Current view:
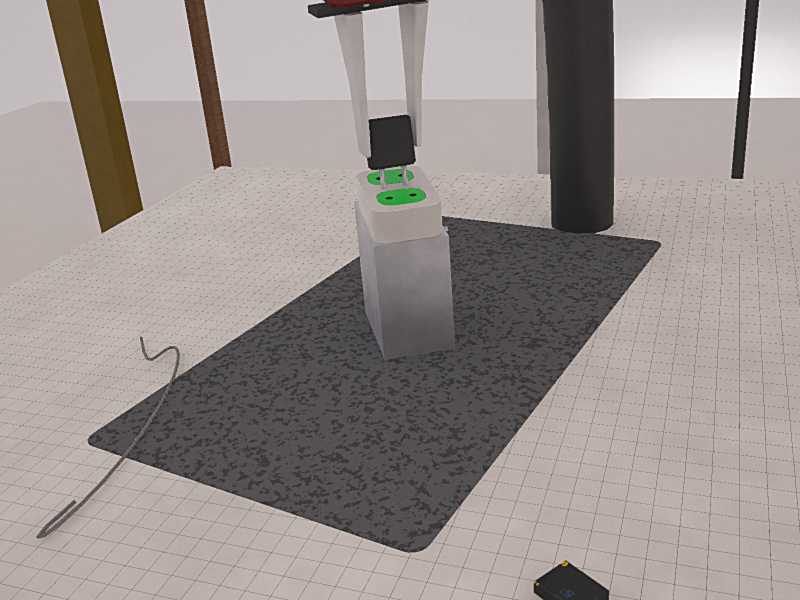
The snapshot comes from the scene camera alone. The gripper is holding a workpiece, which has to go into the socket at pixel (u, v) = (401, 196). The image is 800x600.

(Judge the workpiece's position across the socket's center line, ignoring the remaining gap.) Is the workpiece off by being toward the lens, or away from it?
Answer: Away from the lens, 19 mm.
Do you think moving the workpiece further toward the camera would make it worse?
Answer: No
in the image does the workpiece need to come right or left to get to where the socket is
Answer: right
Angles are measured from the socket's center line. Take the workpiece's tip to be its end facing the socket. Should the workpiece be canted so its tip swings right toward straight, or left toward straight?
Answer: Left
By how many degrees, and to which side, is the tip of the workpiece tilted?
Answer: 4° to the right
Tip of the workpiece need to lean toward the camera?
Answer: No
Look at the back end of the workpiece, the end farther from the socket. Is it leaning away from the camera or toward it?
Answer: Away
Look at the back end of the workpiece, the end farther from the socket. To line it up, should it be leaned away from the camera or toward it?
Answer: Toward it
